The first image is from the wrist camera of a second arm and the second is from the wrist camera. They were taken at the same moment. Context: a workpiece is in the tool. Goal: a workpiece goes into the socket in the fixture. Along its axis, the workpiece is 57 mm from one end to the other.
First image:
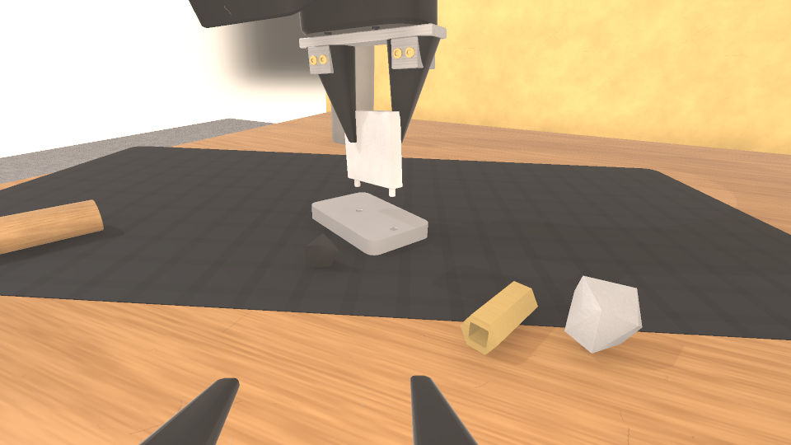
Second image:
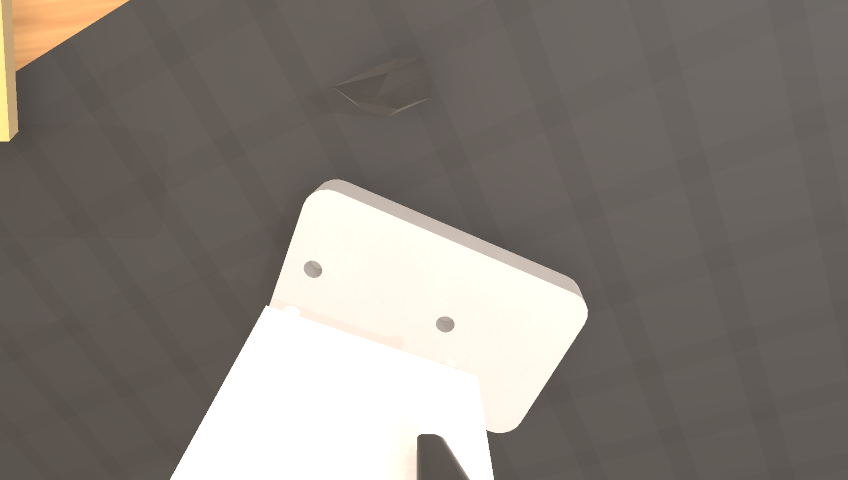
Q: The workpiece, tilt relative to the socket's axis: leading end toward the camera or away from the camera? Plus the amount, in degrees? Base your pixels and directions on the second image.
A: 0°
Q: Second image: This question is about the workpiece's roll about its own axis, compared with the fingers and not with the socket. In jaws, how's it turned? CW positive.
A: +23°
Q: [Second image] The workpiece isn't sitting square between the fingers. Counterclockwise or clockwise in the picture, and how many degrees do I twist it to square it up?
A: Counterclockwise, 23°
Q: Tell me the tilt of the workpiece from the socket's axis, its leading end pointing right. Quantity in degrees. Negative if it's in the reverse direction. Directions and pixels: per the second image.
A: -6
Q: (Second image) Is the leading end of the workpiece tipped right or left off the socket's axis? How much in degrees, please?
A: left, 6°
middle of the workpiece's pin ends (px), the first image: (374, 191)
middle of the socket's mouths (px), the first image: (375, 219)
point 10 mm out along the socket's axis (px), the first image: (375, 207)
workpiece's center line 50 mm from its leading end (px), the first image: (370, 121)
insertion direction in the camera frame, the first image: [-0.03, 0.92, 0.40]
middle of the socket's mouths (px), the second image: (379, 297)
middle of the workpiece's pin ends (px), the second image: (371, 339)
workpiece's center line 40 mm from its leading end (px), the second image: (351, 466)
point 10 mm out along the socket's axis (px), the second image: (373, 314)
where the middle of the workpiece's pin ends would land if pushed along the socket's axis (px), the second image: (385, 298)
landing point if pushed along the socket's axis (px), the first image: (373, 218)
